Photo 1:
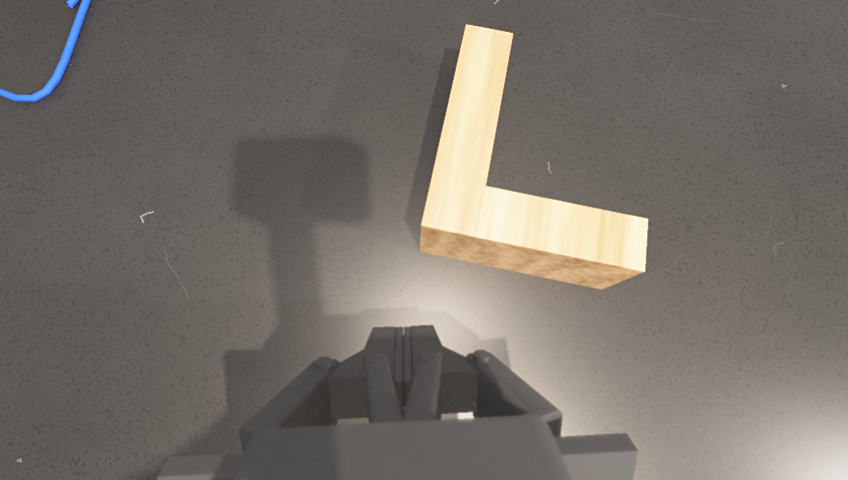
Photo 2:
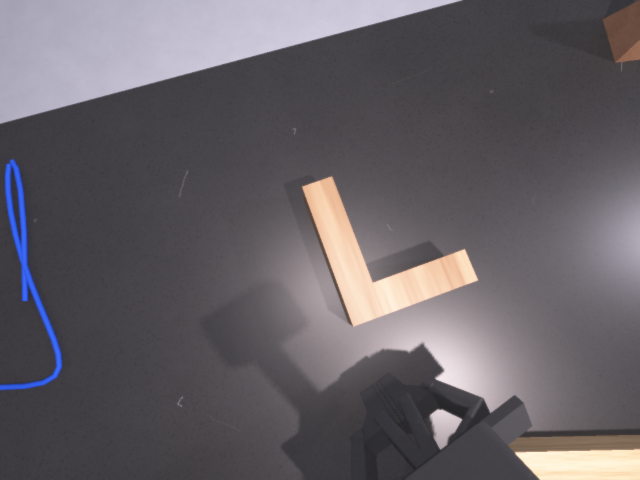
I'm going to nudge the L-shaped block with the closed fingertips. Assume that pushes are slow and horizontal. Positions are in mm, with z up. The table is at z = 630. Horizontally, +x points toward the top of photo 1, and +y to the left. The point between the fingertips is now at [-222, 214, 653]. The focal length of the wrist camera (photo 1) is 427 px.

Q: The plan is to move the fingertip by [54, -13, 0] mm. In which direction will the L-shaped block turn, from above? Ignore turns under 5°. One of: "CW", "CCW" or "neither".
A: CW

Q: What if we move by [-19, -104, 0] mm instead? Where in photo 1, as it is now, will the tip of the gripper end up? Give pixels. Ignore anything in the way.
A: [711, 403]

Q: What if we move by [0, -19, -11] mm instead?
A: [455, 345]
